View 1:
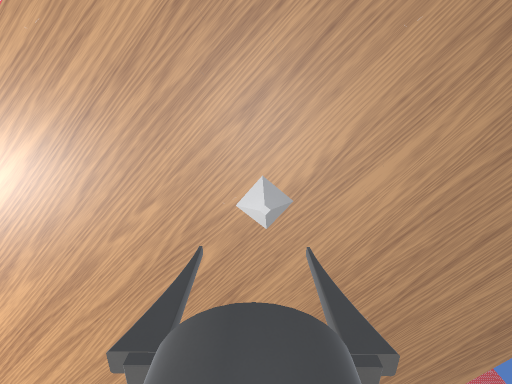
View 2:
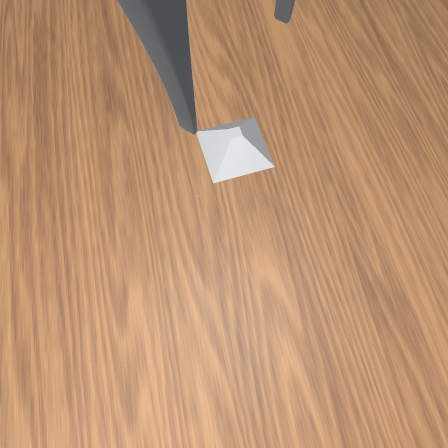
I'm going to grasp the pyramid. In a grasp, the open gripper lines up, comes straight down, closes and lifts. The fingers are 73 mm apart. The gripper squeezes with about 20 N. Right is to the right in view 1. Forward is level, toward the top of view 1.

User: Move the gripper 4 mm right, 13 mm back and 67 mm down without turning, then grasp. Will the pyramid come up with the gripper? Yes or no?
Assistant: No
